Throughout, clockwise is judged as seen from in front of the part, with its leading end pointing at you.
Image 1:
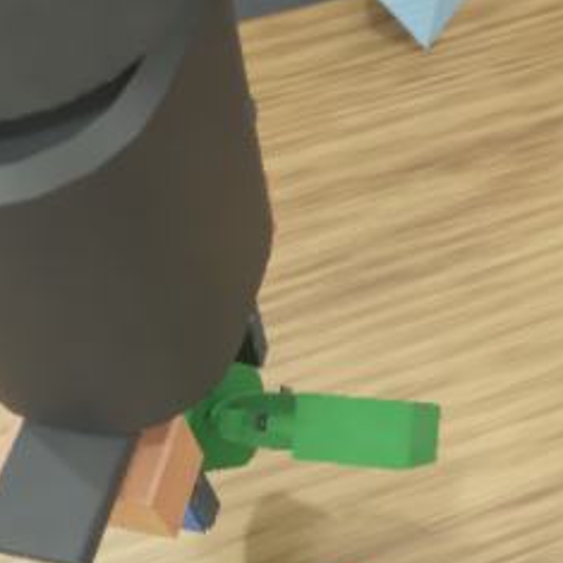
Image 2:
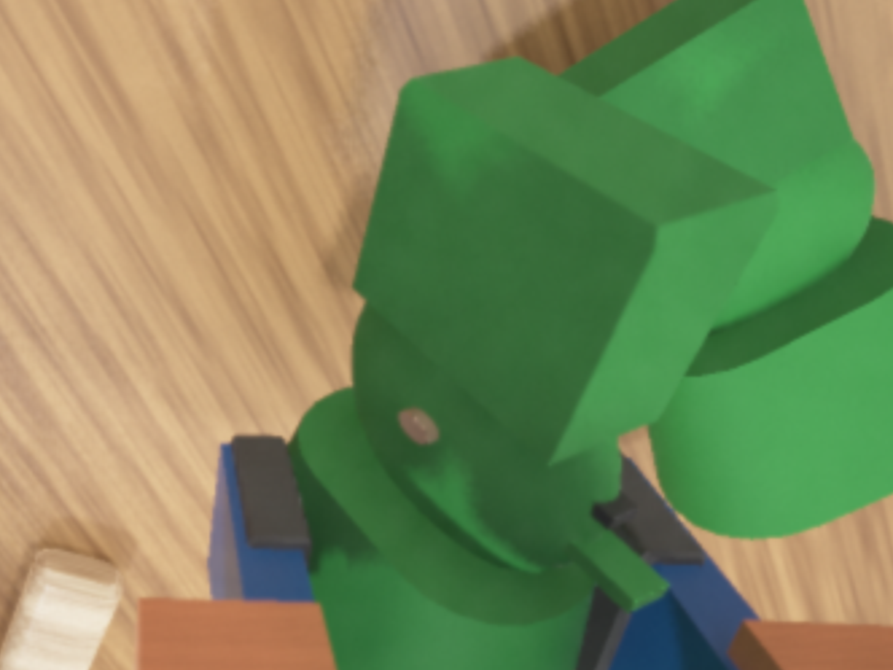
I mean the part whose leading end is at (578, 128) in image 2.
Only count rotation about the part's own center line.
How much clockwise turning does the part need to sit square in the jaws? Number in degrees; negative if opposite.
27
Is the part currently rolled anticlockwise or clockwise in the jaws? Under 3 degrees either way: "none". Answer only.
anticlockwise
